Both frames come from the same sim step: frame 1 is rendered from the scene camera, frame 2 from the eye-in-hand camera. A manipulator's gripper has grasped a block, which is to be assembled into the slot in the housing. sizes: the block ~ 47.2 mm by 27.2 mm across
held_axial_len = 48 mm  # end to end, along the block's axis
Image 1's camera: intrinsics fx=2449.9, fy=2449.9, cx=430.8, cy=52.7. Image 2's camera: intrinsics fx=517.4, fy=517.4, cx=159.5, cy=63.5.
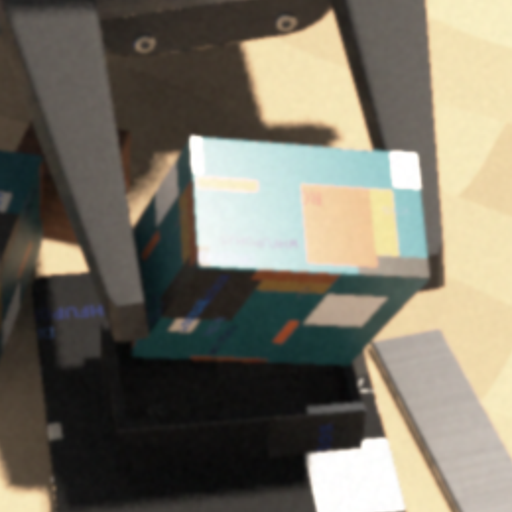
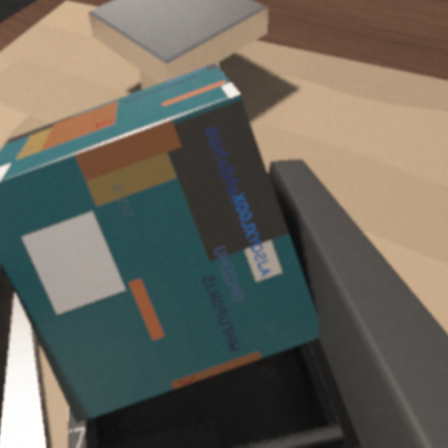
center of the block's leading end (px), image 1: [239, 300]
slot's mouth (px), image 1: [231, 366]
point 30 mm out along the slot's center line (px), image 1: [237, 261]
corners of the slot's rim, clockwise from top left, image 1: [113, 329], [330, 314], [352, 403], [126, 421]
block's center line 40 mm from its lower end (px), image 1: [298, 223]
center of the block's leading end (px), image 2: [191, 328]
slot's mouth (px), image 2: [200, 376]
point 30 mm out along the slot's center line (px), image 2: [192, 307]
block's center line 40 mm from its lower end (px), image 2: [122, 155]
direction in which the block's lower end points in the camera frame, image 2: [0.34, 0.92, 0.18]
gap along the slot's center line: 20.0 mm
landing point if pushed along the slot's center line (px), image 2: [197, 372]
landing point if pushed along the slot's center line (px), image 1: [234, 369]
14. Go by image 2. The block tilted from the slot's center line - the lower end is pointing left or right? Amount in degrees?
right, 13.3 degrees
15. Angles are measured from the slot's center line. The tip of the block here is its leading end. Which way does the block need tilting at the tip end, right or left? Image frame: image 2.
Left
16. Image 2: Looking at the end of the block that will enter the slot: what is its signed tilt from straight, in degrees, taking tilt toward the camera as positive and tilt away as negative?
25.2°
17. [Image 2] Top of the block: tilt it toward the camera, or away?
Toward
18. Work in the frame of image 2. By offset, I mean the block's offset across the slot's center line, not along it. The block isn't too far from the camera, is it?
Yes, it is.
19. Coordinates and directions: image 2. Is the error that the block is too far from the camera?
Yes
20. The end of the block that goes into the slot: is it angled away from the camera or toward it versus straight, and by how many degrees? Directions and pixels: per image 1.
Away from the camera, 23.7°
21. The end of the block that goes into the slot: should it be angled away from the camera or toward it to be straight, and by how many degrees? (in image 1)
Toward the camera, 23.7°
